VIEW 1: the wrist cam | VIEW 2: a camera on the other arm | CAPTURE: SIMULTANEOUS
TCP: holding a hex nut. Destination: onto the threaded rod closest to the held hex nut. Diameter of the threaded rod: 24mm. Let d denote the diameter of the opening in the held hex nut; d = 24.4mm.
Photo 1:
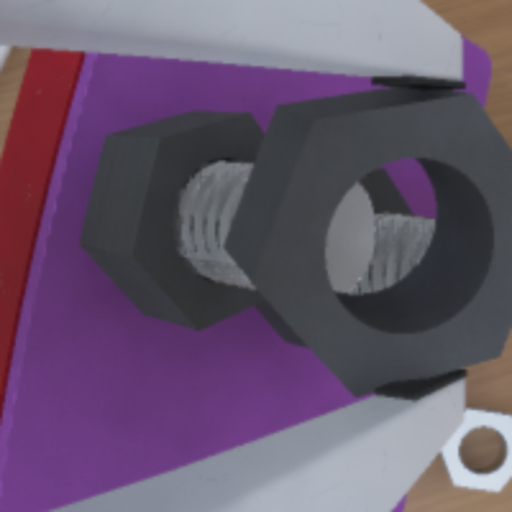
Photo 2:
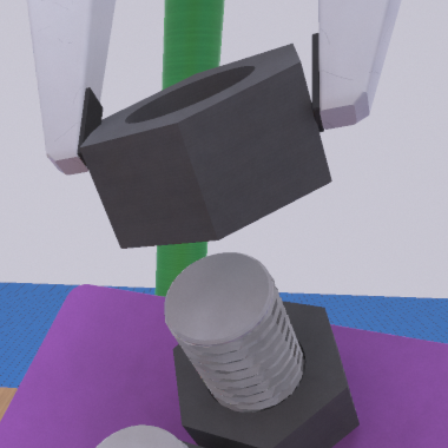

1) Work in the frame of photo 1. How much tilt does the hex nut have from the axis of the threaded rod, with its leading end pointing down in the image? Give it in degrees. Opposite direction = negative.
-10

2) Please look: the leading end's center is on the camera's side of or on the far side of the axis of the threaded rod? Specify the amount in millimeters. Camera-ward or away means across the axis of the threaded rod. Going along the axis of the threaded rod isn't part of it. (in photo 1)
camera's side, 11.2 mm

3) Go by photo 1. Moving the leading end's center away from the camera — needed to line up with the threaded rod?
yes

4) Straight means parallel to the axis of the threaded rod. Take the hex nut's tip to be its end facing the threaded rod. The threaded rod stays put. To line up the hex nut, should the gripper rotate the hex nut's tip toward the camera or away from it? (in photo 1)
Rotate the tip 26° toward the camera.

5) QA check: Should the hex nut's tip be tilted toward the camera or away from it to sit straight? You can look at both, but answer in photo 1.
The tip should be tilted 26° toward the camera.
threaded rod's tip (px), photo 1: [333, 236]
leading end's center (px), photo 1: [363, 217]
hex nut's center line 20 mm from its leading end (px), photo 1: [411, 247]
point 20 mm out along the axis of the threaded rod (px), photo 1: [420, 248]
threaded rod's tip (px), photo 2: [215, 295]
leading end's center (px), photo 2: [222, 197]
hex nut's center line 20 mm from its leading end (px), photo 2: [188, 96]
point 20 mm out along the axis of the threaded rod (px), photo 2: [184, 235]
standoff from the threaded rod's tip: 17.1 mm
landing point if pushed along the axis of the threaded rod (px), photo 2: [245, 251]
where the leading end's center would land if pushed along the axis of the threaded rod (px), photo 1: [288, 208]
